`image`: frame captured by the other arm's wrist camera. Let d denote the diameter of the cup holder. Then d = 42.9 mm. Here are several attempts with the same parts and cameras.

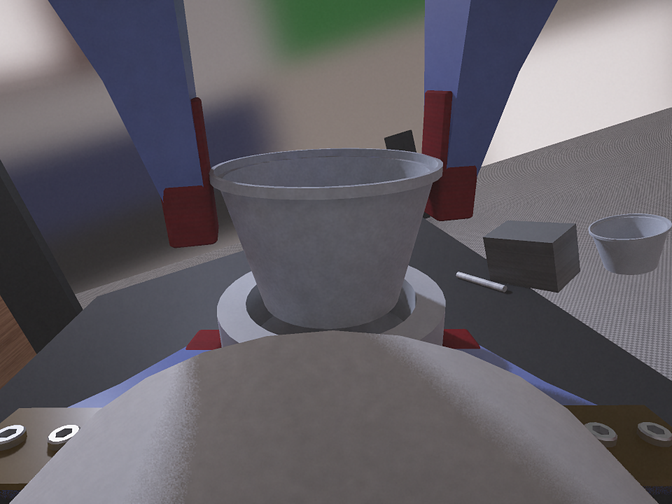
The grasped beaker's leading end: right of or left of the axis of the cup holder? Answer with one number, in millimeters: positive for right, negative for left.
0
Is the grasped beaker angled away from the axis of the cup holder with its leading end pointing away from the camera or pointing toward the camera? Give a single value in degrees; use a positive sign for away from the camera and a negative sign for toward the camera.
0
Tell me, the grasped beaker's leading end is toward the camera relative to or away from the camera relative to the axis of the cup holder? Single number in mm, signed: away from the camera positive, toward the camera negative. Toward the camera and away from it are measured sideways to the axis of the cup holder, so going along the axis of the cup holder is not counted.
0
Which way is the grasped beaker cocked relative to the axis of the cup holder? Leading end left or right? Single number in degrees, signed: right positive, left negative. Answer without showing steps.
0
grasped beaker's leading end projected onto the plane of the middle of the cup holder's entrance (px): (331, 293)
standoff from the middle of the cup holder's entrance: 0 mm

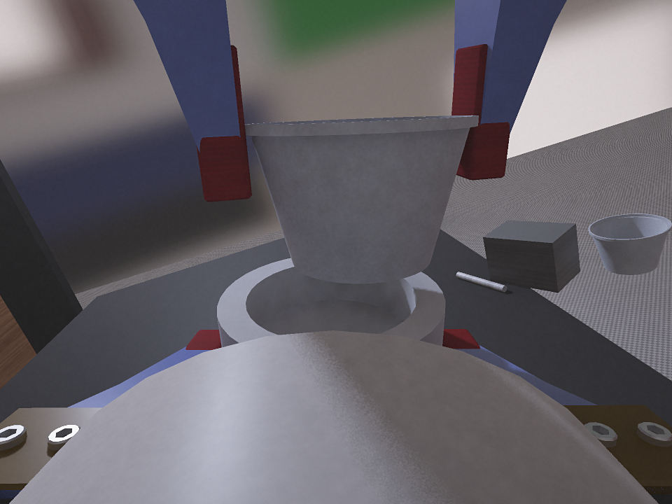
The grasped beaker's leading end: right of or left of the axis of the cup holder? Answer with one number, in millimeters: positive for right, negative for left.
+8
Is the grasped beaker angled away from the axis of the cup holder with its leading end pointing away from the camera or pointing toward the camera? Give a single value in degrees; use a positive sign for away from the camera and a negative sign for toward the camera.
-3
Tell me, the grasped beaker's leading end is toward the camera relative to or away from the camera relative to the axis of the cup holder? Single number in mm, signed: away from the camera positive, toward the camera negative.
+2
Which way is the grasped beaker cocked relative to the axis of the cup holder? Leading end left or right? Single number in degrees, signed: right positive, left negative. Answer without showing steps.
+1
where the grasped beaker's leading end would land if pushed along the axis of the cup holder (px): (361, 290)
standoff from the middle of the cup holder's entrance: 9 mm
